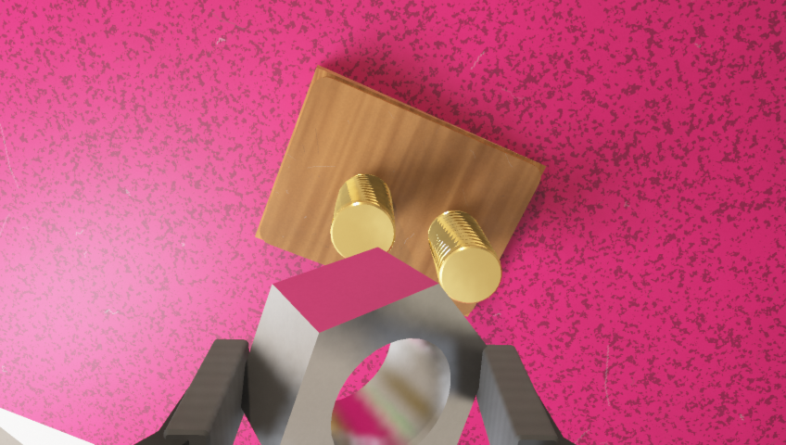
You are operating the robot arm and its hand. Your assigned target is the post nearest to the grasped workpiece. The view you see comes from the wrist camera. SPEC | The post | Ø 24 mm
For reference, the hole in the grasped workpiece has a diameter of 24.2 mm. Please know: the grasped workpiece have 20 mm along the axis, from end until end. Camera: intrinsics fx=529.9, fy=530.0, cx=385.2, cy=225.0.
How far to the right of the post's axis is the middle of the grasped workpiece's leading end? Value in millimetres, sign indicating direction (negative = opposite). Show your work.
Leading end at (341, 348), post at (363, 233)
Gap along the axis ≈ 82.6 mm
Pushed straight on, it lands at (354, 222)
Its miss has a component of 9.0 px left
Scale that way ≈ 2.84 px/mm
Offset = 9.0 / 2.84 = 3.2 mm
Answer: -3.2
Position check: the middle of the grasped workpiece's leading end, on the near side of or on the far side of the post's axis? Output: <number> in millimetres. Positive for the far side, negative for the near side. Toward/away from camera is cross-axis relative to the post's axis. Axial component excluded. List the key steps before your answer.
Leading end at (341, 348), post at (363, 233)
Gap along the axis ≈ 82.6 mm
Pushed straight on, it lands at (354, 222)
Its miss has a component of 10.9 px to the near side
Scale that way ≈ 2.69 px/mm
Offset = 10.9 / 2.69 = 4.1 mm
Answer: -4.1
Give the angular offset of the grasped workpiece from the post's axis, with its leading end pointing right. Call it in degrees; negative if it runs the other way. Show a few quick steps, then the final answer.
Leading end at (341, 348)
20 mm back along its center line: (393, 402)
If it were straight, that would be at (334, 412)
The difference has a component of 58.8 px right
At about 5.89 px/mm, that's 58.8 / 5.89 = 10.0 mm
Its tail end leans asin(10.0 / 20) = 30° that way, so its leading end points left
Answer: -30
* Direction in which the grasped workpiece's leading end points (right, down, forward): [-0.52, -0.27, 0.81]
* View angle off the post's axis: 19 degrees
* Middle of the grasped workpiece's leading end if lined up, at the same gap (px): (355, 366)
